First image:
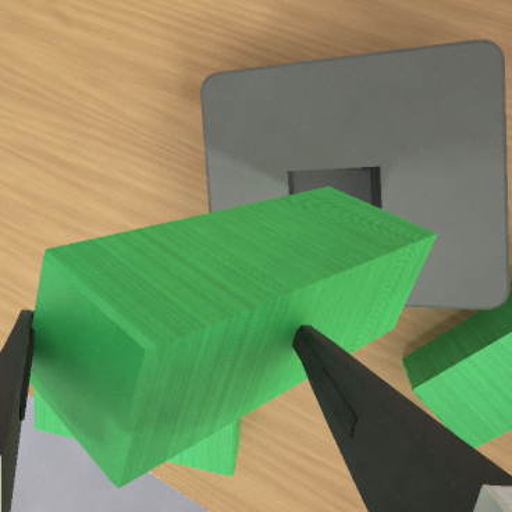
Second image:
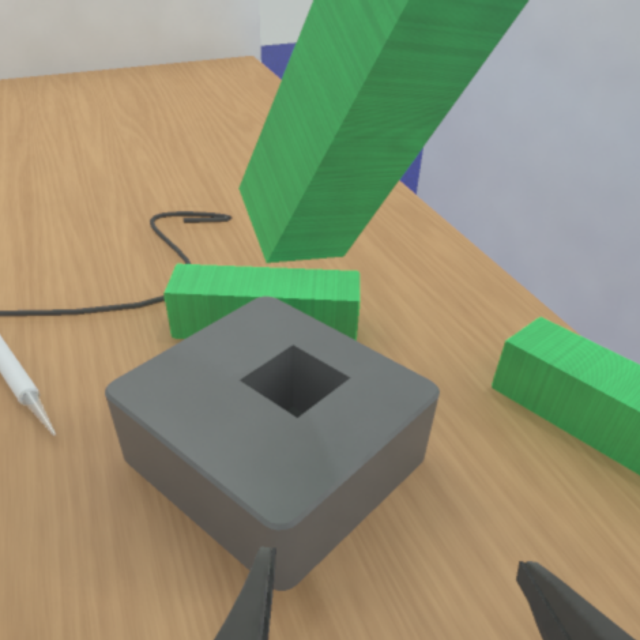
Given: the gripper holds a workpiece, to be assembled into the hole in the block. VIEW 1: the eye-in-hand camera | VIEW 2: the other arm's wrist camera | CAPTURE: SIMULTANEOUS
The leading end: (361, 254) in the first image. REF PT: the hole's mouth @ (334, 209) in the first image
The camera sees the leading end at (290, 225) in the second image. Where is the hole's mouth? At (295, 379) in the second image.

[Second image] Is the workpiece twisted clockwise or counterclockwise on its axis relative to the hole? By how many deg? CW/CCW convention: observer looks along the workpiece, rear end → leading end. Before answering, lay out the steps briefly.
Across its leading end, its midline runs from (254, 227) to (325, 223)
Matched to the hole, that would run from (261, 240) to (317, 210)
So it's rolled about 23° clockwise
Final answer: Clockwise, 23°
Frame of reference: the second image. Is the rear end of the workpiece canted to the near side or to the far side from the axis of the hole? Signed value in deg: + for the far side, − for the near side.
-22
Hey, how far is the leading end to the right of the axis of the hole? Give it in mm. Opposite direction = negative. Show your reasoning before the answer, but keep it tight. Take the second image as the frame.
Leading end at (290, 225), hole at (295, 379)
Gap along the axis ≈ 72.1 mm
Pushed straight in, it lands at (290, 372)
Its miss has a component of 4.3 px left
Scale that way ≈ 2.2 px/mm
Offset = 4.3 / 2.2 = 2.0 mm
Final answer: -2.0
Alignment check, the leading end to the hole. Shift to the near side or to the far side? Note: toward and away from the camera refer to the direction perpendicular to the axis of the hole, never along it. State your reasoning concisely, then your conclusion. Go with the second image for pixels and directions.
Leading end at (290, 225), hole at (295, 379)
Gap along the axis ≈ 72.1 mm
Pushed straight in, it lands at (290, 372)
Its miss has a component of 6.2 px to the far side
Scale that way ≈ 1.44 px/mm
Offset = 6.2 / 1.44 = 4.3 mm
Final answer: Near side
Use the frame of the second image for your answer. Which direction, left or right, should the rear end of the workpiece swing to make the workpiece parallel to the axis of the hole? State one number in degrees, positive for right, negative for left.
-21
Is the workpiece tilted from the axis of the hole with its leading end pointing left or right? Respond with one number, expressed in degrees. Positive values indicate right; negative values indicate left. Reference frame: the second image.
-21
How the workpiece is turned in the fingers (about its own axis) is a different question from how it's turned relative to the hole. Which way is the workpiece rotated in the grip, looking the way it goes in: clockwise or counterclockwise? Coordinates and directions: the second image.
clockwise
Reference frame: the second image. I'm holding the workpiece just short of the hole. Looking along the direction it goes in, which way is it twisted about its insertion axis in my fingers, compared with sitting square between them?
Clockwise
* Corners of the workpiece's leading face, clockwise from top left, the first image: (333, 190), (432, 234), (392, 322), (303, 271)
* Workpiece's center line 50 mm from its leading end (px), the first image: (267, 290)
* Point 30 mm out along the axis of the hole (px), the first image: (338, 223)
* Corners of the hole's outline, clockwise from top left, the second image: (239, 380), (293, 344), (350, 377), (297, 418)
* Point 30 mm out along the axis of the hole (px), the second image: (295, 324)
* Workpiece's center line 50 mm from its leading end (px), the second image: (349, 118)
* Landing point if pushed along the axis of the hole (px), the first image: (346, 213)
